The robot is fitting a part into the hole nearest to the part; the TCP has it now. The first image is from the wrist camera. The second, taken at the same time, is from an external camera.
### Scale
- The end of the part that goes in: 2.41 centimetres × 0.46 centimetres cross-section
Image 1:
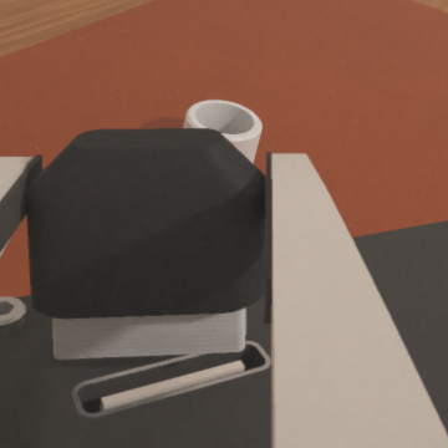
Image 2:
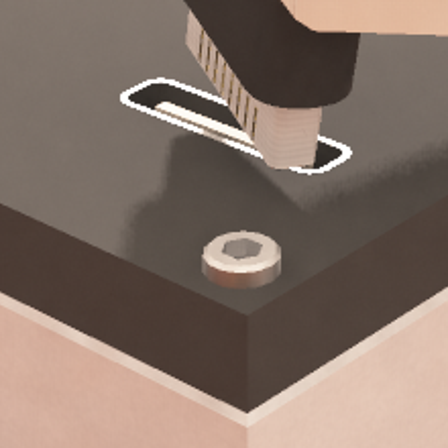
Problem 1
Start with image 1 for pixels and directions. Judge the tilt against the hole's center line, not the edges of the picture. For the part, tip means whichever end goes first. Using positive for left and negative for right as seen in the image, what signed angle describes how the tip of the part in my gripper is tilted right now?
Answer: -7°

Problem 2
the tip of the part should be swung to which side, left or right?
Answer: left

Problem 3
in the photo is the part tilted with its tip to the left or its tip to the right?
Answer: right

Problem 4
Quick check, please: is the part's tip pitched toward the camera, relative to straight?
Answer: No

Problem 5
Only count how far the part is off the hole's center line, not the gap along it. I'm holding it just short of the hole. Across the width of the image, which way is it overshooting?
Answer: To the left.

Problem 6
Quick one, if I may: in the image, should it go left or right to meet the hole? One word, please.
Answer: right

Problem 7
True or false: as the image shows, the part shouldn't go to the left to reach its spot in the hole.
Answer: True

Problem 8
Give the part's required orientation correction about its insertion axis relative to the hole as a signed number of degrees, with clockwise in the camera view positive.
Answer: -27°

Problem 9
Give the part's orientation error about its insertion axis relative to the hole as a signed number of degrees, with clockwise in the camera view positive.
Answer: 27°

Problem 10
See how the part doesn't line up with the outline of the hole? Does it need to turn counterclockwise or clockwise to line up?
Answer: counterclockwise
